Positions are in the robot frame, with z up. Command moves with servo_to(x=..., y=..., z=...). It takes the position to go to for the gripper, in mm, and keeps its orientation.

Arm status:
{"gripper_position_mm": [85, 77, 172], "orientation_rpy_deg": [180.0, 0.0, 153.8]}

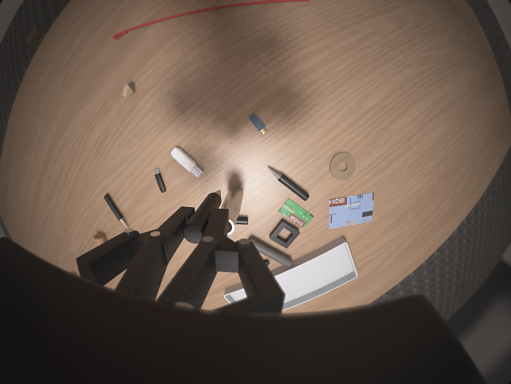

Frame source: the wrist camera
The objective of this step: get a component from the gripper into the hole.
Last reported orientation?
[180.0, 0.0, 153.8]
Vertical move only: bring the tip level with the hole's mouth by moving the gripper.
servo_to(x=85, y=77, z=160)
